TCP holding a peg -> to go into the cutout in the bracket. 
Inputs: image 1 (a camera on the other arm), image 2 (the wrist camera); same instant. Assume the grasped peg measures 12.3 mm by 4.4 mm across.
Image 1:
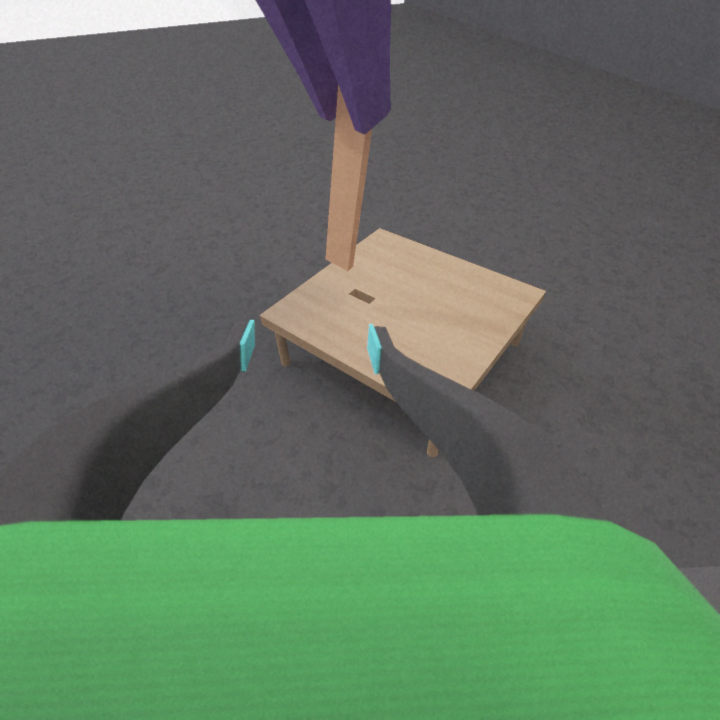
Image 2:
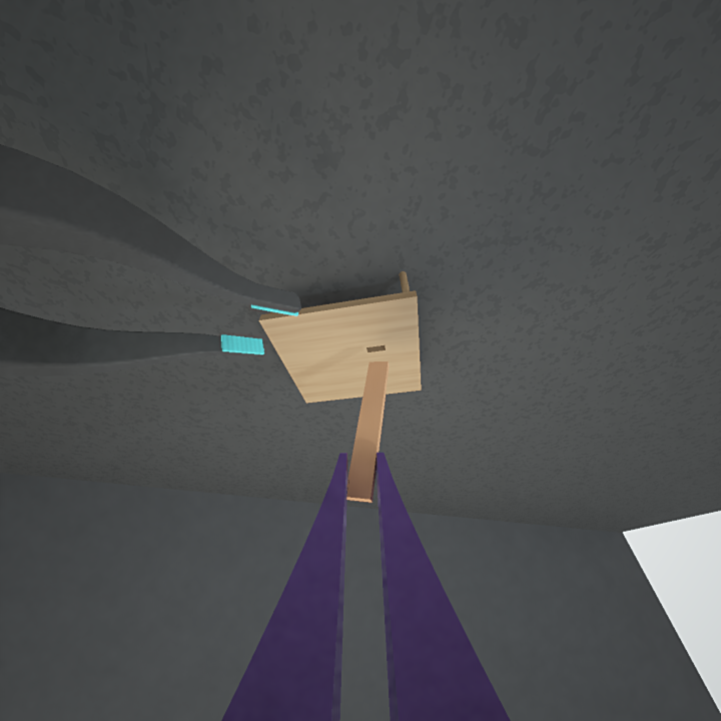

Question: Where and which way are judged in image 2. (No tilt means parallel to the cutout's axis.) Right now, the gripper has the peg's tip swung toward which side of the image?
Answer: Right
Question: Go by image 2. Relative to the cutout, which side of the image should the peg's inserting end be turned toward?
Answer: Left
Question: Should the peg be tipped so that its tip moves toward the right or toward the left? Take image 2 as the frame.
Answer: Its tip should move toward the left.
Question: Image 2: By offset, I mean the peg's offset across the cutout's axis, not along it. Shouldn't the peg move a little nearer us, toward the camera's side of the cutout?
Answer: No
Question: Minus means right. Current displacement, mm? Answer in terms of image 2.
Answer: -1.4 mm
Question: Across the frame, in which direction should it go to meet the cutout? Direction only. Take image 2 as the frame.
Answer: left
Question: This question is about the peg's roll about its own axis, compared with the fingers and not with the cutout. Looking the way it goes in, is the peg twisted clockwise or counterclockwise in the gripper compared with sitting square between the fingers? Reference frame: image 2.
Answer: It's twisted counterclockwise in the gripper.
